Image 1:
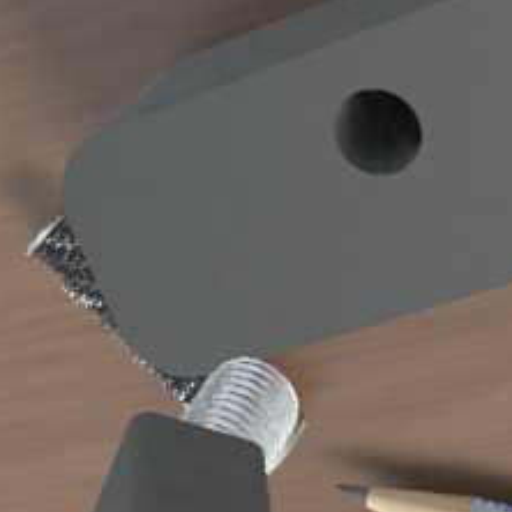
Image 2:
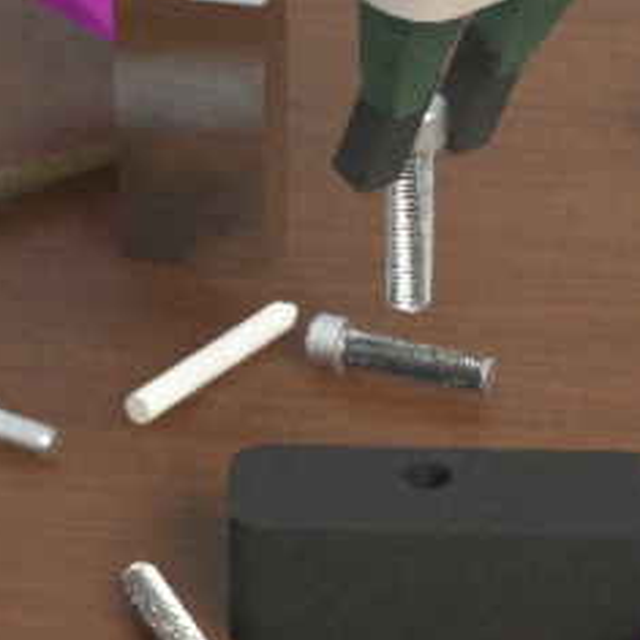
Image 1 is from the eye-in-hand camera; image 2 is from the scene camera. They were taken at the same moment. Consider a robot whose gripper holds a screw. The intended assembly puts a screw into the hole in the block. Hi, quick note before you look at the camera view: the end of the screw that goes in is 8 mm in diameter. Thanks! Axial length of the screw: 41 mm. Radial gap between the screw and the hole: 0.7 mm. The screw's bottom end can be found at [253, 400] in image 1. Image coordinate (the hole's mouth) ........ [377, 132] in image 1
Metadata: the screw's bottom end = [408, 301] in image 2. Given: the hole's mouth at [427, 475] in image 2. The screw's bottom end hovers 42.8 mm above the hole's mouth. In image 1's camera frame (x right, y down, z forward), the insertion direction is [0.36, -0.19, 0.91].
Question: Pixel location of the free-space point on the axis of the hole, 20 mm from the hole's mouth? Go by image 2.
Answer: [429, 386]
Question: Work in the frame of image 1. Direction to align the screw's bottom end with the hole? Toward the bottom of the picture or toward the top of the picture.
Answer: up
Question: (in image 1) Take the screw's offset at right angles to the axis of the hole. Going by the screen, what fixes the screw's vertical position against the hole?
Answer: Bring it higher
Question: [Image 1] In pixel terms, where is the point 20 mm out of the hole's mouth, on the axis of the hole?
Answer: [330, 201]
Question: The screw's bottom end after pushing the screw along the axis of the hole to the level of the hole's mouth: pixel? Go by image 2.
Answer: [405, 496]
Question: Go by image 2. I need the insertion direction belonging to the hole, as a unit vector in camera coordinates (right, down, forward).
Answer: [0.07, 0.89, 0.46]
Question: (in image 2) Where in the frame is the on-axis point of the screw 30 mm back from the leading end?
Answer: [411, 156]
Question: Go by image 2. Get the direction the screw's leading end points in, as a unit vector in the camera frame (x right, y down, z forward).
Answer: [0.07, 0.89, 0.46]
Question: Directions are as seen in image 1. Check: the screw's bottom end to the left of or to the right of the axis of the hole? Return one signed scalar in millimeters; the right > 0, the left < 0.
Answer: -0.5
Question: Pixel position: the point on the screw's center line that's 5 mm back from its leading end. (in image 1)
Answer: [235, 429]
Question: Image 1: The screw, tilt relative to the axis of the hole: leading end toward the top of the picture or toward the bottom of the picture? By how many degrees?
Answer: 0°
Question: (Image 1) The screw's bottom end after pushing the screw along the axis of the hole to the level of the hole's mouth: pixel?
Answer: [370, 210]
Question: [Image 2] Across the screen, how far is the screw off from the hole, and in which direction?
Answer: 4.1 mm to the left
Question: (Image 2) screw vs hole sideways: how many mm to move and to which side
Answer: 4.1 mm, right
